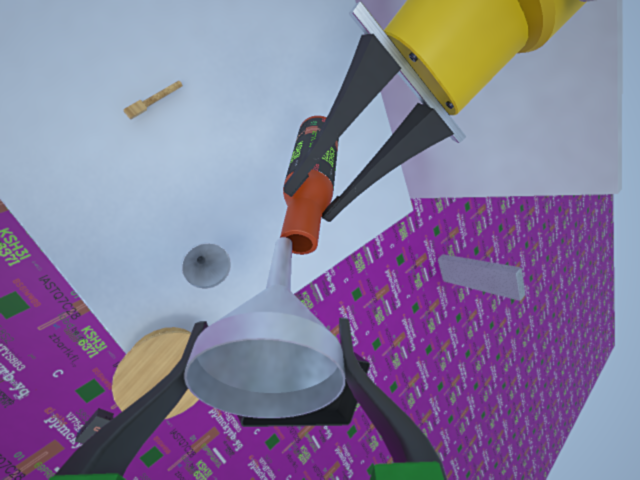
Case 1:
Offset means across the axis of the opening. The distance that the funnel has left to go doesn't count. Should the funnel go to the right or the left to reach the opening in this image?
The right

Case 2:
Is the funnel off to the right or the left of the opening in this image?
The left

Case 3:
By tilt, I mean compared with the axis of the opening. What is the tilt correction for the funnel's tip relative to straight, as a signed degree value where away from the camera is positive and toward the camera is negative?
-15.0°

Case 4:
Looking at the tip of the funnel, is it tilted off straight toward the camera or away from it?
Away

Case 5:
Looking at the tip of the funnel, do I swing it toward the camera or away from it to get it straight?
Toward

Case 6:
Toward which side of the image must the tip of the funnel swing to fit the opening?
Right

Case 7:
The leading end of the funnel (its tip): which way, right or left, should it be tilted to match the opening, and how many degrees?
Right, 4.2°

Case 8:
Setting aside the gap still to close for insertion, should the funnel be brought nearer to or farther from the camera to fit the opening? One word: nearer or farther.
farther

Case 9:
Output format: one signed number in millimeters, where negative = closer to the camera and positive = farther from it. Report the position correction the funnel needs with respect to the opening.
2.6
